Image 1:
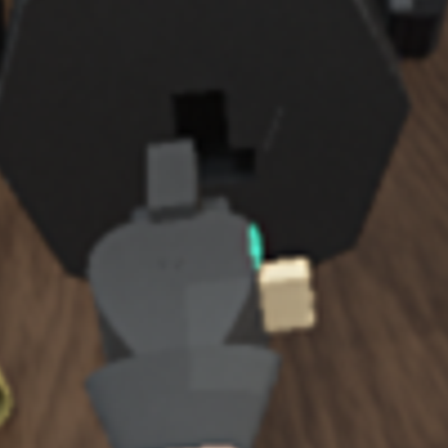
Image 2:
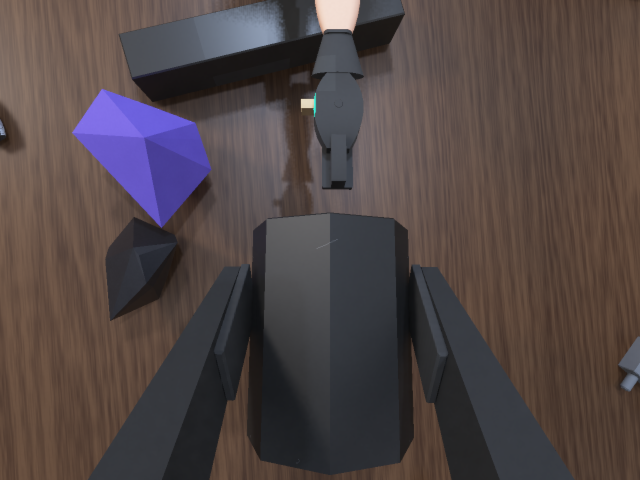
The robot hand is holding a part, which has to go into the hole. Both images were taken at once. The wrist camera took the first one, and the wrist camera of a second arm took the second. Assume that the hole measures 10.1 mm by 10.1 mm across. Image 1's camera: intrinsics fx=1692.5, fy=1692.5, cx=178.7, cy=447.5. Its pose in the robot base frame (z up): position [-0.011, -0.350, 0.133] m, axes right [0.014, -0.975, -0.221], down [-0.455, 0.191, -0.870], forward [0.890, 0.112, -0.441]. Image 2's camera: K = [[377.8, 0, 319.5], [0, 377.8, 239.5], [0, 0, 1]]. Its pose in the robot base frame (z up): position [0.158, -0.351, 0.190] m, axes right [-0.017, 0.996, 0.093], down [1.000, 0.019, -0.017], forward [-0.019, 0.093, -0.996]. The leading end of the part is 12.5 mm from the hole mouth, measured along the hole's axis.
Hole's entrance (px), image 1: (202, 139)
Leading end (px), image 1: (176, 185)
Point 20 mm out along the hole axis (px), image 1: (208, 231)
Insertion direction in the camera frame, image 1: [-0.02, -0.56, 0.83]
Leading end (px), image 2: (337, 185)
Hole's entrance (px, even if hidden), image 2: (328, 229)
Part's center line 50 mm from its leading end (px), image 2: (337, 24)
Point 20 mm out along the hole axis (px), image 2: (328, 161)
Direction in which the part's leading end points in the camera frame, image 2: [-0.01, 0.99, -0.15]
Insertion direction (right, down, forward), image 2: [-0.01, 0.99, -0.15]
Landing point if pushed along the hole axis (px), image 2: (338, 229)
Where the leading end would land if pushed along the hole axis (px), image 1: (174, 130)

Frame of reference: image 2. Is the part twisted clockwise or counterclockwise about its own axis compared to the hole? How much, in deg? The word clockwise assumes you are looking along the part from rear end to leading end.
Counterclockwise, 2.4 degrees

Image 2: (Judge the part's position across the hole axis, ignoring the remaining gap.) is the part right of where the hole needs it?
yes

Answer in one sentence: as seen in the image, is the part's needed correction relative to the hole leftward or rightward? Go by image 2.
Its needed correction is leftward.

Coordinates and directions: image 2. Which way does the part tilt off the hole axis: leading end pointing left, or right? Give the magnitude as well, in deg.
0.0 degrees
